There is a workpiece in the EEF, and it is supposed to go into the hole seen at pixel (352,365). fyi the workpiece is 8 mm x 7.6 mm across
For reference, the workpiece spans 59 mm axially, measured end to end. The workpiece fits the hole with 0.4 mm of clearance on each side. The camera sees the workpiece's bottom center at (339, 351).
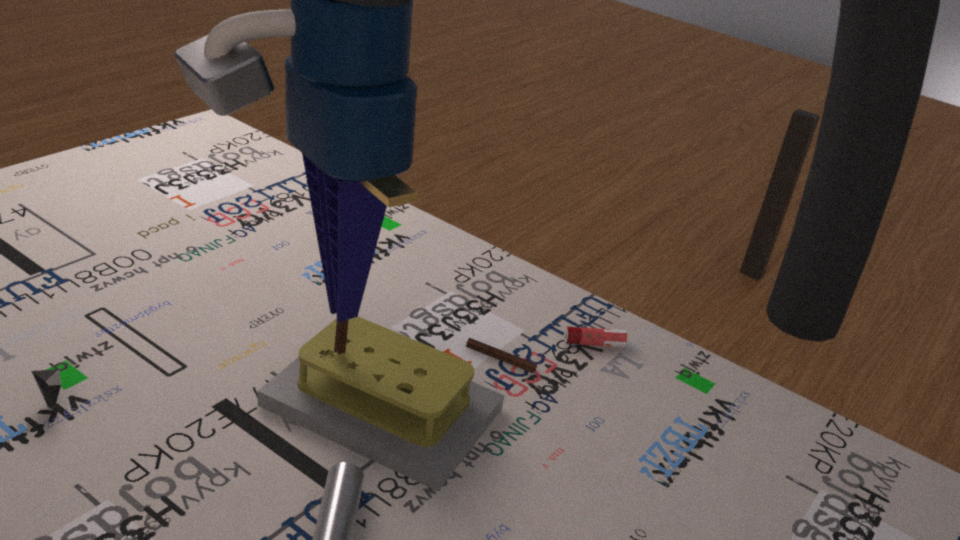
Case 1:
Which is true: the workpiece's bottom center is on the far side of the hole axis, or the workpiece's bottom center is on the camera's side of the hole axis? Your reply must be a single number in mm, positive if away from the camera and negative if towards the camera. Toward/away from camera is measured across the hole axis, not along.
+11
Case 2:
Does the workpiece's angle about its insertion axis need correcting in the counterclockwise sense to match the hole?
Yes.
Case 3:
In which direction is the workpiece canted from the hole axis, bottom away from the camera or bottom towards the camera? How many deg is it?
Away, 1°
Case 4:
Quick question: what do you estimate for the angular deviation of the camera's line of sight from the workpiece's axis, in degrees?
51°
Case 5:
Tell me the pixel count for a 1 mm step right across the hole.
1.5
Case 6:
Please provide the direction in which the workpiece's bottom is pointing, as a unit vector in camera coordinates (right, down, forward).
[-0.16, 0.83, 0.54]
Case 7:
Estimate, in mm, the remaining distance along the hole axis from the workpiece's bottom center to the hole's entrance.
3 mm
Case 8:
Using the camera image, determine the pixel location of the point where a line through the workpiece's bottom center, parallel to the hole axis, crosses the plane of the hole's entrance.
(339, 354)
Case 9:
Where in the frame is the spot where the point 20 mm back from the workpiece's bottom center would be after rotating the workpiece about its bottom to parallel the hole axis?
(341, 327)
